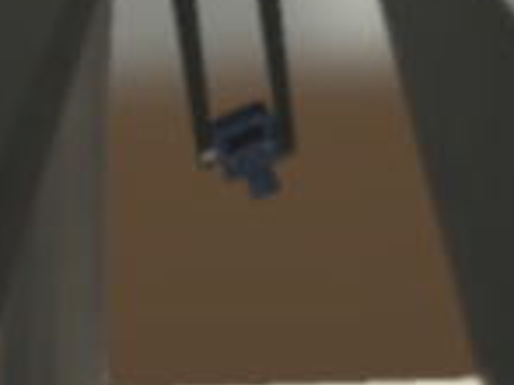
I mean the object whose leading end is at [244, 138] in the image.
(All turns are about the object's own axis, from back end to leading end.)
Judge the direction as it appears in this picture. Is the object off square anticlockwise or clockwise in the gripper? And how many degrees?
14° anticlockwise

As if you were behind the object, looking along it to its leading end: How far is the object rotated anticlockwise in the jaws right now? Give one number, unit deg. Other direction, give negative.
-14
